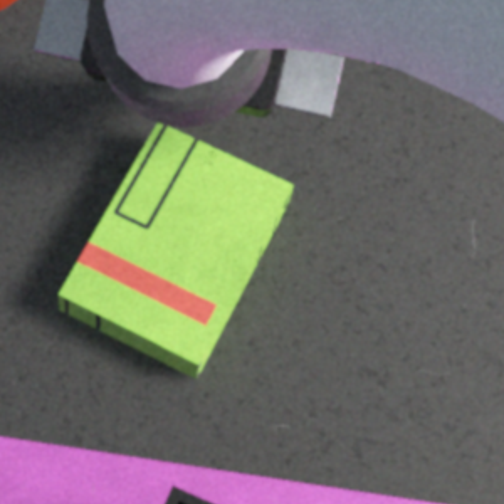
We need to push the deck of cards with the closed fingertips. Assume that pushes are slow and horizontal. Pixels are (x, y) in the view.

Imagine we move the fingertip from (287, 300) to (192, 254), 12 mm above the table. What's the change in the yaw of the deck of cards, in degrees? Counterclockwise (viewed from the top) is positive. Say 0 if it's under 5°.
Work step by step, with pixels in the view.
In the view, it goes mostly left.
The center of mass is at (176, 247). Projected to the push's height, it's at (177, 243).
The push's line passes through the center of mass.
Pushing left, through the center of mass, slides it with almost no turn.
Answer: 0
